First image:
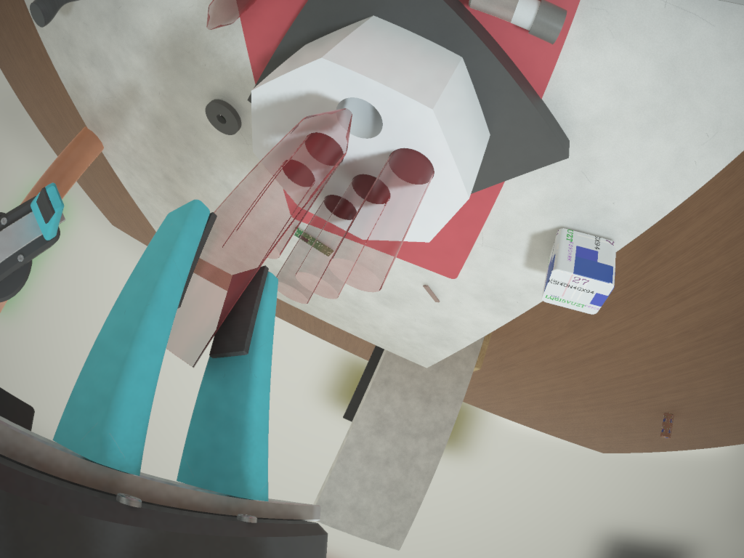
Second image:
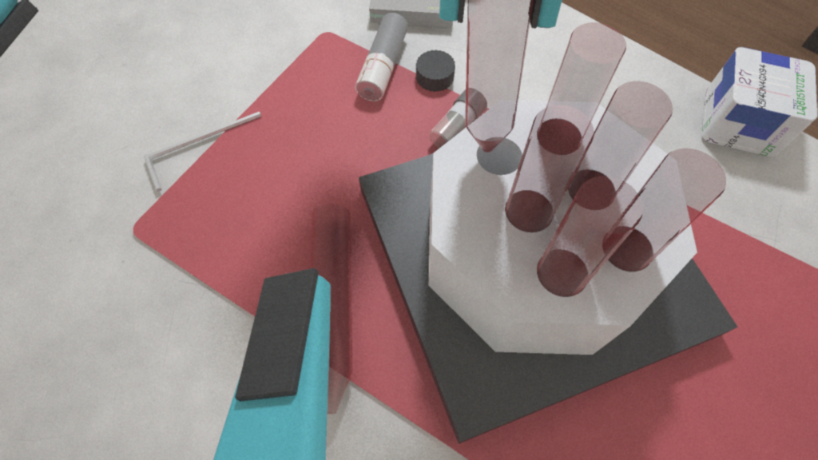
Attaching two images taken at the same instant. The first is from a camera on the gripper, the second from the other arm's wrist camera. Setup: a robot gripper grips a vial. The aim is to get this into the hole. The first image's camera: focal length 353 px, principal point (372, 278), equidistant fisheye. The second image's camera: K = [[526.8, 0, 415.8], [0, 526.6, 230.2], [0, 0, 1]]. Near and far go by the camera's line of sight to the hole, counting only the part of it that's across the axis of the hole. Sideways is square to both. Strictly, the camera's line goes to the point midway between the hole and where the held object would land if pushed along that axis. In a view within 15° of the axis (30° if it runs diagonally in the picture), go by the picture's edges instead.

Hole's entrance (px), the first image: (358, 118)
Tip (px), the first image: (346, 113)
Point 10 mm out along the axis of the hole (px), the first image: (349, 130)
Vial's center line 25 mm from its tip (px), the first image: (317, 144)
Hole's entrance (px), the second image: (499, 155)
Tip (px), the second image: (487, 147)
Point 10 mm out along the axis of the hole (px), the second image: (502, 144)
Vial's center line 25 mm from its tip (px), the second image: (490, 116)
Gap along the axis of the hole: 6 mm
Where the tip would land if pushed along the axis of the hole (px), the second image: (486, 154)
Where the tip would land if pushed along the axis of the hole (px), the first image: (352, 106)
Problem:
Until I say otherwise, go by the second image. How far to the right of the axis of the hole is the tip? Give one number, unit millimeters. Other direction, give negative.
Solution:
-7
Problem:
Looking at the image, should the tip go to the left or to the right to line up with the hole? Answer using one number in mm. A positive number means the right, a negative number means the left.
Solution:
+7
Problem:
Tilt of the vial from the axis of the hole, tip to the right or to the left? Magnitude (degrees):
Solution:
4 degrees right
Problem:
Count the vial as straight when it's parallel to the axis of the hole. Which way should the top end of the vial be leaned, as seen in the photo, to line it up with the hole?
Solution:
Right
